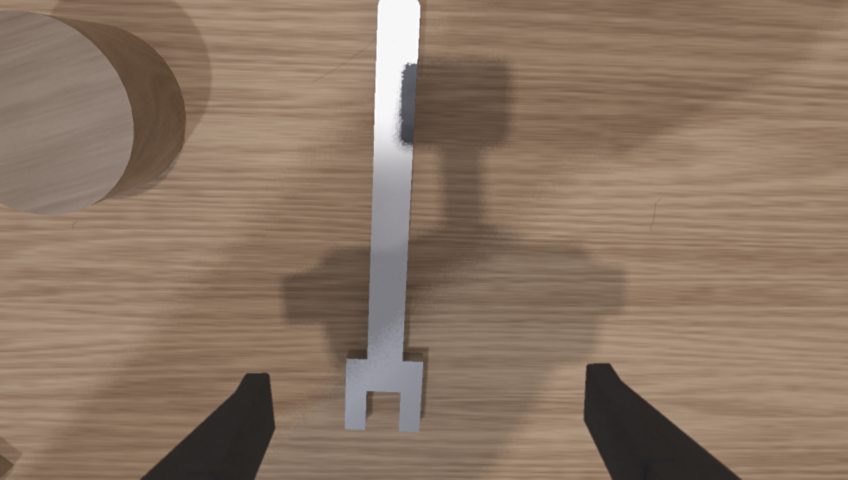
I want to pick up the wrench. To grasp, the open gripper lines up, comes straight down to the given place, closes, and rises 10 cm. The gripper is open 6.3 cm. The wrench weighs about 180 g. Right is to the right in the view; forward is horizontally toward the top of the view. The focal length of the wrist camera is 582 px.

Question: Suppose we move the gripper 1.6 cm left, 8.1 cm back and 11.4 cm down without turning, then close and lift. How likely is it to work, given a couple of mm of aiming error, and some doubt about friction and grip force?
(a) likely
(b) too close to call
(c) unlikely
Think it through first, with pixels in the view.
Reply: Open fingertips: (312, 425) and (459, 421)
Their height above the table: 0.3 cm
Way in: clear.
The fingers overlap it by 0.6 cm from their tips.
Width at the pads: 3.1 cm
Once gripped, the pads press on it head-on.
Weight: about 180 g
Center of mass: (389, 252), 7.5 cm horizontally from the middle of where it's gripped
The pads can hold that.
Answer: a
